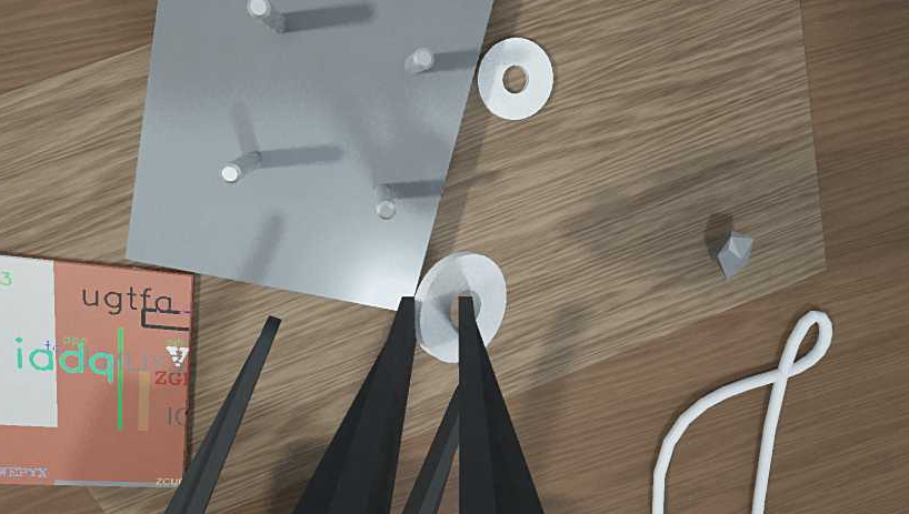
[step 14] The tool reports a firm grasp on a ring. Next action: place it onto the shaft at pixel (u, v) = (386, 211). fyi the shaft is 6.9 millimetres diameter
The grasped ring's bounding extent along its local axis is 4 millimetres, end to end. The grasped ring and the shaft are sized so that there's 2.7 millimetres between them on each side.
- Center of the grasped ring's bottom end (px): [456, 305]
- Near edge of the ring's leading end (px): [443, 257]
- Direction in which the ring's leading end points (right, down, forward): [-0.63, -0.21, 0.75]
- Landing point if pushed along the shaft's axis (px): [442, 273]
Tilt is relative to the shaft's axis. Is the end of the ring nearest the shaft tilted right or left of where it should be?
left
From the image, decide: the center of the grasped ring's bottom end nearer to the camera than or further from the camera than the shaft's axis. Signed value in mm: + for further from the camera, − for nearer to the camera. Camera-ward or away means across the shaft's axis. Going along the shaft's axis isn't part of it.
+29.2
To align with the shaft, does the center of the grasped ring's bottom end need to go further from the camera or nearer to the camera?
Nearer
